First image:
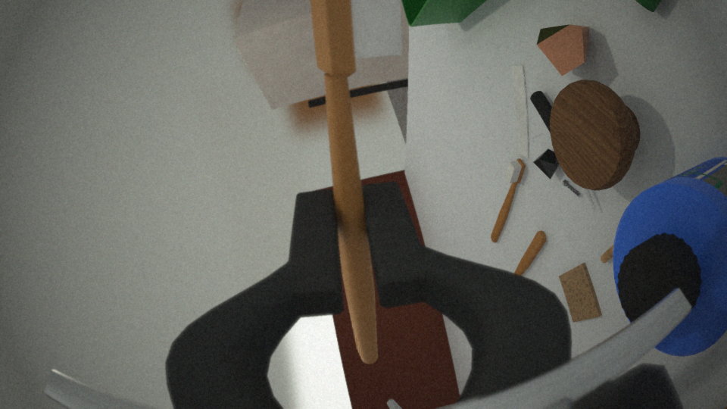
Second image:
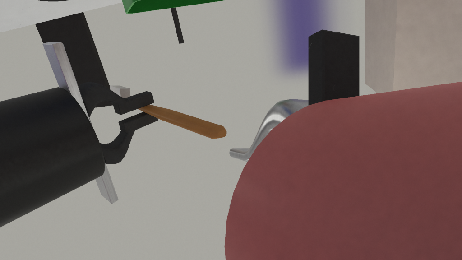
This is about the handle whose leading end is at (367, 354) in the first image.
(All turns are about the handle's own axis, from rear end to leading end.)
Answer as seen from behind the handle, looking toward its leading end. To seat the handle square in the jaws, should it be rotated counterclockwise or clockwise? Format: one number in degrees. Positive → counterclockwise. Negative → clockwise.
-15

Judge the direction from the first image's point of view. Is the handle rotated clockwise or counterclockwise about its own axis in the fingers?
counterclockwise

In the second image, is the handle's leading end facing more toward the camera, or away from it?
toward

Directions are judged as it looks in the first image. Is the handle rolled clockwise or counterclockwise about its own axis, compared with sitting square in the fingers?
counterclockwise
